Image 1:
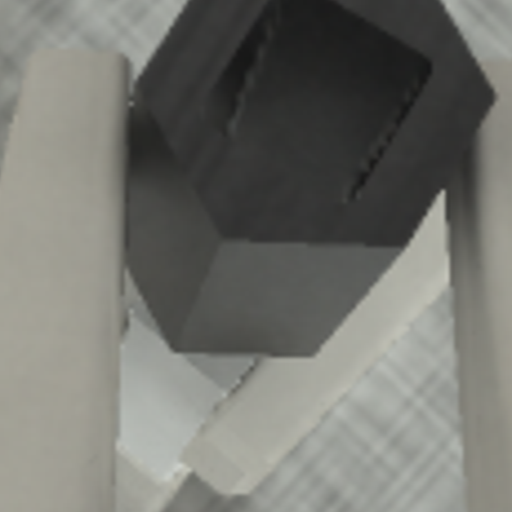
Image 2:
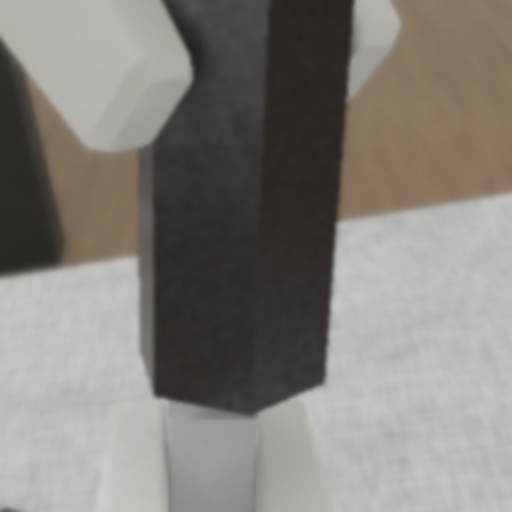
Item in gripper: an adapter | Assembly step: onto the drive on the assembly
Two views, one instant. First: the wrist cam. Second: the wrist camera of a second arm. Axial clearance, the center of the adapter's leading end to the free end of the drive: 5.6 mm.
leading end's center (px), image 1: (244, 237)
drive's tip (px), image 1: (218, 304)
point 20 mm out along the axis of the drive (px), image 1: (242, 258)
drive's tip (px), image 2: (212, 396)
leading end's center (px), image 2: (230, 368)
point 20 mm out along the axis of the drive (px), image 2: (216, 221)
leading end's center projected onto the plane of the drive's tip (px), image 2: (228, 416)
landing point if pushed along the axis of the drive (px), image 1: (238, 250)

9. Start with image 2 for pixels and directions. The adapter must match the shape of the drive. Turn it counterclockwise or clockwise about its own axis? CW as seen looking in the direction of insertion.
clockwise

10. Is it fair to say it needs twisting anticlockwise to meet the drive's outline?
No

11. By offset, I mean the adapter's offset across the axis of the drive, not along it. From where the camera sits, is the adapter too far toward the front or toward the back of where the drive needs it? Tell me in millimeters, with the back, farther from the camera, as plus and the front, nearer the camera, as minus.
-4 mm

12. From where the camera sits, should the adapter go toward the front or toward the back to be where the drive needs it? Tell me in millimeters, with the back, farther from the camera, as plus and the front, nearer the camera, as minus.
+4 mm

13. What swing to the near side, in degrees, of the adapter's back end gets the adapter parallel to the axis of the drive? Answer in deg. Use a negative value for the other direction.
0

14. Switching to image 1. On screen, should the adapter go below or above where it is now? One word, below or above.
below

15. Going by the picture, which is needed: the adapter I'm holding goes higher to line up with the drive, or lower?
lower
